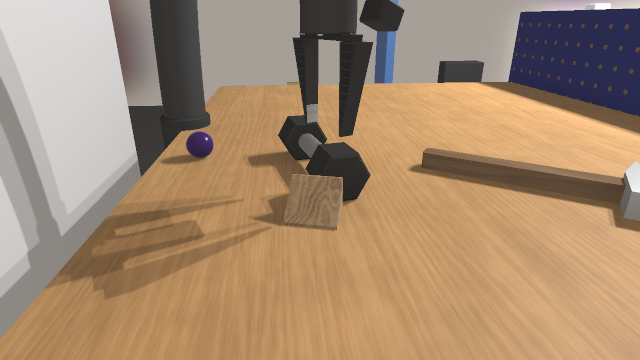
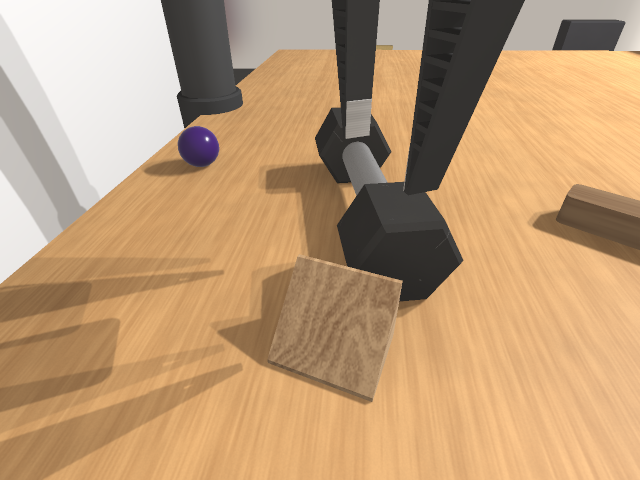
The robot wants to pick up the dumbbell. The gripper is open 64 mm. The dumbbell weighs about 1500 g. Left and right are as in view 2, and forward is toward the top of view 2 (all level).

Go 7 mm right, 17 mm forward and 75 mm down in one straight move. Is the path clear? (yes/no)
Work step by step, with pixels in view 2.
Path of the gripper's tip: (383, 159) to (379, 254)
Height above the table: 78 mm to 3 mm
After 25 mm, a finger hits the dumbbell at (425, 224).
Answer: no
